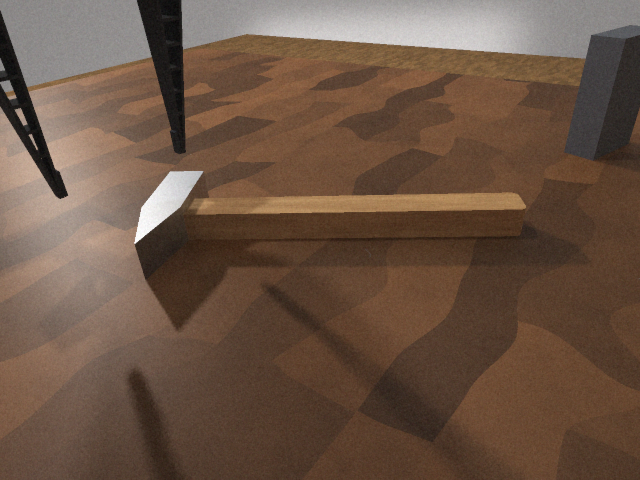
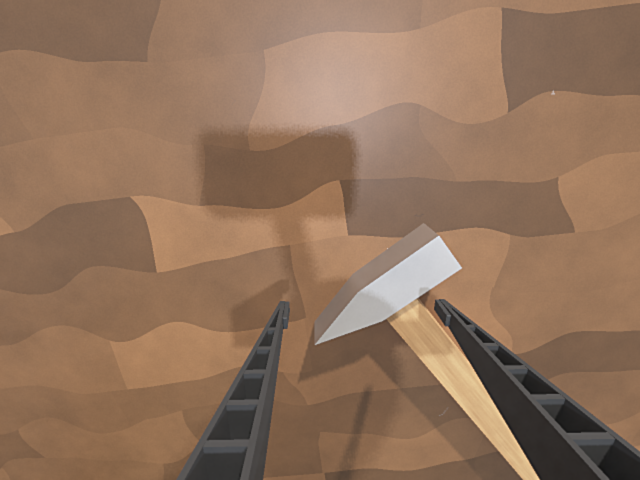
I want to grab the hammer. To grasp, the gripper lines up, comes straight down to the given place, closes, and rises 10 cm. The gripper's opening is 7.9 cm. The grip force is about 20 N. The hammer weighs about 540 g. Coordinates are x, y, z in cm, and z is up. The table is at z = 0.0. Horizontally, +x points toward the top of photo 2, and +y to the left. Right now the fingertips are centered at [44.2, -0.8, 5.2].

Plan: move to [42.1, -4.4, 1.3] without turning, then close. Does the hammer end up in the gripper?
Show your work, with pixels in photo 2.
Open fingertips: [347, 301] and [461, 299]
Their height above the table: 1.3 cm
Way in: a finger hits the hammer at [348, 316].
Answer: No.
